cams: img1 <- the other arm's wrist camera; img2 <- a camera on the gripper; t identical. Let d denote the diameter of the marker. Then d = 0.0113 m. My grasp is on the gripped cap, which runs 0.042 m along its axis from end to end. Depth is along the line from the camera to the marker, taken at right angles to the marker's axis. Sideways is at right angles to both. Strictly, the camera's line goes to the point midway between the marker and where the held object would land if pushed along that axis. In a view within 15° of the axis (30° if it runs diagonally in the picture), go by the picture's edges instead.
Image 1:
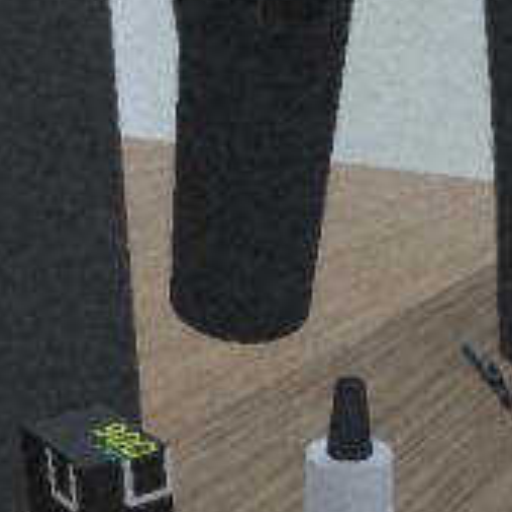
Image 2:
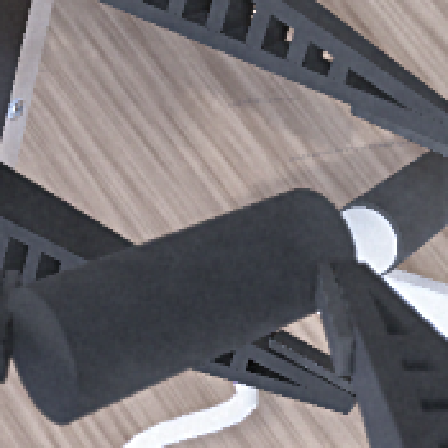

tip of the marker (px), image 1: x=350, y=381
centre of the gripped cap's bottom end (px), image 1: x=240, y=303
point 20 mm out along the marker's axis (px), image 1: x=353, y=206
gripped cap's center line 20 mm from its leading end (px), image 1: x=255, y=140
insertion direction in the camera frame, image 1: [-0.03, 0.91, 0.41]
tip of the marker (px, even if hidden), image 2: x=296, y=290
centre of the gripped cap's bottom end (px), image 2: x=315, y=245
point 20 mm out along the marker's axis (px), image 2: x=222, y=345
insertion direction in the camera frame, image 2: [0.59, -0.22, 0.78]
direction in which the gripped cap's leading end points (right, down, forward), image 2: [0.81, -0.22, 0.55]
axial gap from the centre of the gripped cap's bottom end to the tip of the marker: 7.8 mm
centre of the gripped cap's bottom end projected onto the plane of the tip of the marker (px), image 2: x=342, y=226
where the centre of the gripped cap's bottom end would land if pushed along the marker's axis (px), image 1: x=242, y=367

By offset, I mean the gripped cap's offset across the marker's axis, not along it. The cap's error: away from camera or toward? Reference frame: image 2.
Toward the camera.

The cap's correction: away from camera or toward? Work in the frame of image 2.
Away from the camera.

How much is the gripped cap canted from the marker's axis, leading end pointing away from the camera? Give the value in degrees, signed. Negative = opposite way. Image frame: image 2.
-16

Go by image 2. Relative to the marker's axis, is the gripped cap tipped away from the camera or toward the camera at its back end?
away
